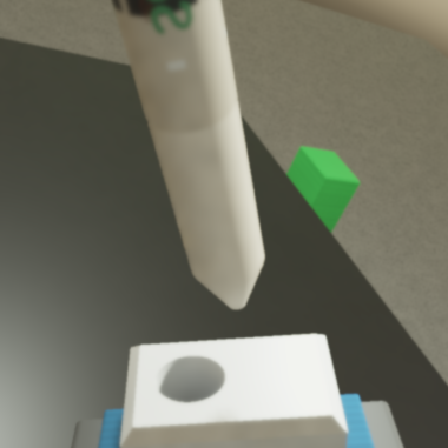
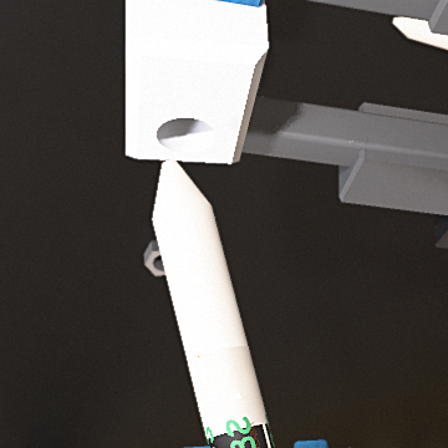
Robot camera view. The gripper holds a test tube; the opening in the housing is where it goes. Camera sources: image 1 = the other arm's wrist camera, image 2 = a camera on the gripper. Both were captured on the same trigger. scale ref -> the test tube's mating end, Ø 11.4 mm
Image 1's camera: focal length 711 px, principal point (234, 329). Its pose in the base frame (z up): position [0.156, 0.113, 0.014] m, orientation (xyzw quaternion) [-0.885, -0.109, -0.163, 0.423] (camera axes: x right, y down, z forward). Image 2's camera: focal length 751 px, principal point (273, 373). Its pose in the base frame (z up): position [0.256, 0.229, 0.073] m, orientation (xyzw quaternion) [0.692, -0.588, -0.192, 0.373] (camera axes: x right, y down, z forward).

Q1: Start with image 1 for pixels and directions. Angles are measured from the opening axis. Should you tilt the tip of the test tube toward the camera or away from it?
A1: toward
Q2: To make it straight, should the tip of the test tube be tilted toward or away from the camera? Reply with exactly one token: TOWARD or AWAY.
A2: TOWARD
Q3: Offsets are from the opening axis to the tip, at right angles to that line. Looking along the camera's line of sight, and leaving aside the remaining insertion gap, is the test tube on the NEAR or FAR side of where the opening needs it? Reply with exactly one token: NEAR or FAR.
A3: FAR
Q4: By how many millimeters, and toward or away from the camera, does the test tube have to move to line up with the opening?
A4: 4 mm toward the camera.
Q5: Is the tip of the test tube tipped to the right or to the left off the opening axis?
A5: right
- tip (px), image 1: (237, 302)
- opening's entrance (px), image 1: (190, 378)
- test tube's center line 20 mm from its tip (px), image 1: (216, 212)
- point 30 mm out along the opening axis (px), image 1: (173, 224)
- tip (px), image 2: (169, 163)
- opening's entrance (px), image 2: (185, 135)
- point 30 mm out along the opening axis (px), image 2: (189, 268)
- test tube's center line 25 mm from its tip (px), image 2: (201, 288)
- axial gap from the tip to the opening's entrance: 12 mm
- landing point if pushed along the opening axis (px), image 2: (168, 108)
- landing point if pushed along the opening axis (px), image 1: (240, 359)
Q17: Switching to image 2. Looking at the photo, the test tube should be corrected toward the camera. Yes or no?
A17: No
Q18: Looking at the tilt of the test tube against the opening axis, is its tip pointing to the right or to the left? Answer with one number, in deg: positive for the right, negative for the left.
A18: -12
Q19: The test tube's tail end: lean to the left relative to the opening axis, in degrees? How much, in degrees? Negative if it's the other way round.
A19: -12
